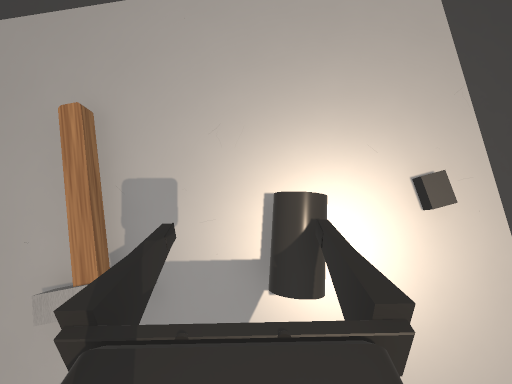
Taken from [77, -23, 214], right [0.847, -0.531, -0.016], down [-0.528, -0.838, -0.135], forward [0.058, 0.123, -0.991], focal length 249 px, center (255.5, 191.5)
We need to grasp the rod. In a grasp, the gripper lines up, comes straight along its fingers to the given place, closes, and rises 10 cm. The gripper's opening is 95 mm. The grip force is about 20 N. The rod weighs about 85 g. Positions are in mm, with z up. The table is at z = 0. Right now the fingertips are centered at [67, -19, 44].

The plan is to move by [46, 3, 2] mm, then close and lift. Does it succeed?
No.

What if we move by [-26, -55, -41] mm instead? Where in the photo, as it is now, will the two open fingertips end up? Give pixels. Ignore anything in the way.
[197, 304] and [316, 302]

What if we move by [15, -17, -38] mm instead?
[216, 237] and [332, 234]

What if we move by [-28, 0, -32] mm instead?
[158, 248] and [277, 245]

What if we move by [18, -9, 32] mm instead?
[191, 227] and [365, 223]
